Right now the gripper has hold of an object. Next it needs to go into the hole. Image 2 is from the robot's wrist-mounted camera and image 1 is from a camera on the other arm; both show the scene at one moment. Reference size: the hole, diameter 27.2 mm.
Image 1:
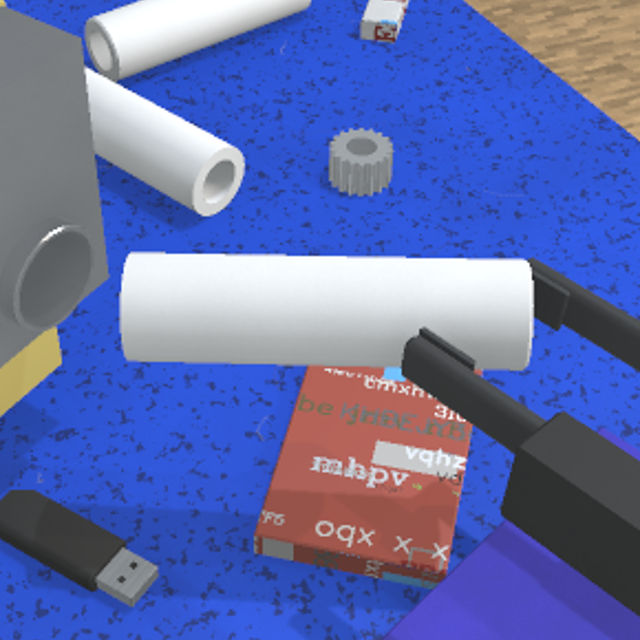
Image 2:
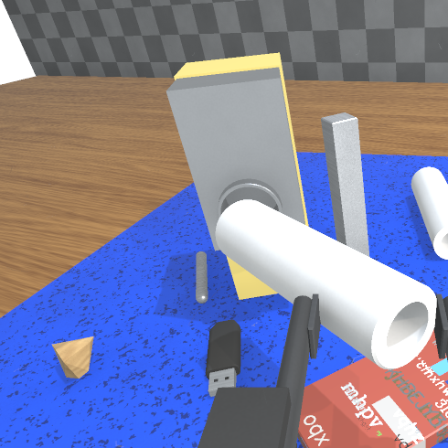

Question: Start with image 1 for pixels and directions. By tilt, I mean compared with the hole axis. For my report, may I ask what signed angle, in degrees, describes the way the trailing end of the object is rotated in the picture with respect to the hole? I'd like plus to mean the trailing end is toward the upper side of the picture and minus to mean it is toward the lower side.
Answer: +26°

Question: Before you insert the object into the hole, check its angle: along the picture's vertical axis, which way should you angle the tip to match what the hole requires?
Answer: Up

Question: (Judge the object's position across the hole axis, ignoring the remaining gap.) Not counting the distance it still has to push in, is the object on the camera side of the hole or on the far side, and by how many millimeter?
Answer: On the camera side, 4 mm.

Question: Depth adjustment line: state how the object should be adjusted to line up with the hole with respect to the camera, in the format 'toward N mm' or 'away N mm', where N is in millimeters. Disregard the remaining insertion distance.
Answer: away 4 mm

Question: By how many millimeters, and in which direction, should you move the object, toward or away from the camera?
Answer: 4 mm away from the camera

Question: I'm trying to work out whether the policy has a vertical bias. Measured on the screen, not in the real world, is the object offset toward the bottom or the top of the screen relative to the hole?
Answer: Top

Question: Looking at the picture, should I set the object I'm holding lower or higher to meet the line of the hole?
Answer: lower

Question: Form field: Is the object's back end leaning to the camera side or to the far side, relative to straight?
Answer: The back end leans 19° to the far side.

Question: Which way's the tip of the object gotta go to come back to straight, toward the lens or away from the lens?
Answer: Away
